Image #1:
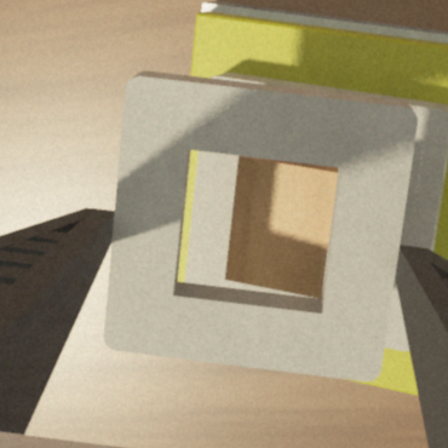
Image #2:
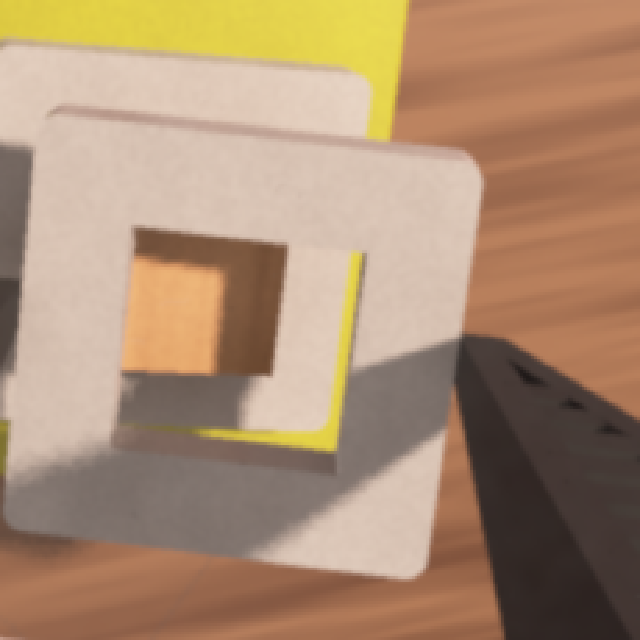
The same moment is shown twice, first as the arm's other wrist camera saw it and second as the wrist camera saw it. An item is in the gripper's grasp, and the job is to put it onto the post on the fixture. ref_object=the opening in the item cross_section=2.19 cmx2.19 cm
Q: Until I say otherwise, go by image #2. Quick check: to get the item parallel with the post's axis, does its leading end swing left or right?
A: Left
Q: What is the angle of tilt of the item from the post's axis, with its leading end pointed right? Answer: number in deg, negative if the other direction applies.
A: +13
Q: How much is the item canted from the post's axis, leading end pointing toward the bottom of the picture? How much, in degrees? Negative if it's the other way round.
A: +1
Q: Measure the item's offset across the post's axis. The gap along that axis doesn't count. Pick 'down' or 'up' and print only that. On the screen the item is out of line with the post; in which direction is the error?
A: down
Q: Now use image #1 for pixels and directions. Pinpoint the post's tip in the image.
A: (293, 230)
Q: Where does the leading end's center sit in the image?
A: (257, 220)
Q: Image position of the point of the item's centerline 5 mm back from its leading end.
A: (256, 229)
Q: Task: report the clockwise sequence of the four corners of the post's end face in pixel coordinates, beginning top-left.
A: (238, 156), (367, 177), (349, 304), (224, 279)
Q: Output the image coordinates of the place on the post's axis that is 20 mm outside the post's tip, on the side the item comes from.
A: (260, 264)
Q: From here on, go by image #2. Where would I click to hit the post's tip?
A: (186, 276)
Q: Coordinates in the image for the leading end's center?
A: (238, 332)
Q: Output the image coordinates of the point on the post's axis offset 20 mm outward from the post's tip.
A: (224, 335)
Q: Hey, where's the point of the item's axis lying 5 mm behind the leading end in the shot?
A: (236, 347)
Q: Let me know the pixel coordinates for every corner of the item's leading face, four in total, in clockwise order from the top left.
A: (48, 101), (478, 151), (418, 553), (12, 502)
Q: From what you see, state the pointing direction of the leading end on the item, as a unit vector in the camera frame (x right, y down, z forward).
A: [0.06, -0.21, 0.98]
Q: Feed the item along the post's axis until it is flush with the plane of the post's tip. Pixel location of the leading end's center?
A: (220, 306)
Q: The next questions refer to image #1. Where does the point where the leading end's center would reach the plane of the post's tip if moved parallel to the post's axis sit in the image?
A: (272, 207)
